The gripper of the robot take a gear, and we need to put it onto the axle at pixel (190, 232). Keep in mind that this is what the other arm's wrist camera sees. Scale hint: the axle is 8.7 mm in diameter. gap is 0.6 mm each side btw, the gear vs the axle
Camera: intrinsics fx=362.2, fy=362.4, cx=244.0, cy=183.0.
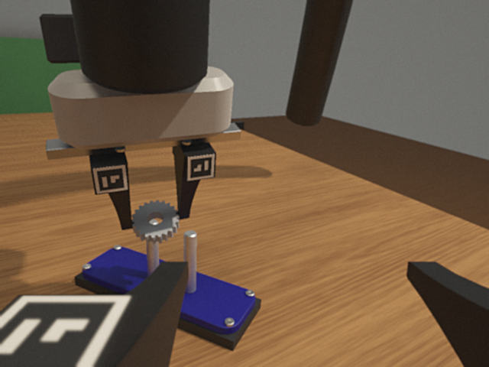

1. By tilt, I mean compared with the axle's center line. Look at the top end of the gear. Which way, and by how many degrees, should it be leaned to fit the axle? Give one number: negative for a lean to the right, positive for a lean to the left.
-2°
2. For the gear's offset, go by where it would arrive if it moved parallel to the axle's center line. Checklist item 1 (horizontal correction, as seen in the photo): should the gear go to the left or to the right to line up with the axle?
Right
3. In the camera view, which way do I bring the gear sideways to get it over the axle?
To the right
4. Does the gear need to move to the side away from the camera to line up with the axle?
Yes
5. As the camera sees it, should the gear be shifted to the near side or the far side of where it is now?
the far side
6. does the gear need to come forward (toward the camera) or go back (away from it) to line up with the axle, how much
back, 5.1 mm
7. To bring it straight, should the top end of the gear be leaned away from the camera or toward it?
Lean it 27 degrees away from the camera.
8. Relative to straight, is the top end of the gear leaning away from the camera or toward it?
It leans 27 degrees toward the camera.
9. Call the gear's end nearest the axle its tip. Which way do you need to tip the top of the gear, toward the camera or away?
away
